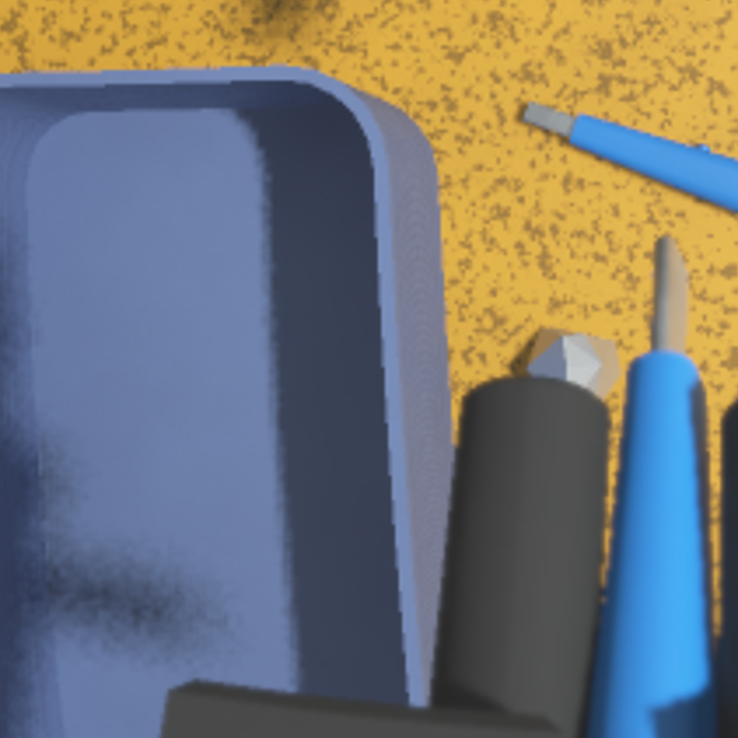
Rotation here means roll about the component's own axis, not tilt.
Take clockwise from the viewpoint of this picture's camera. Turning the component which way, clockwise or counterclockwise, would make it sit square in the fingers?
clockwise
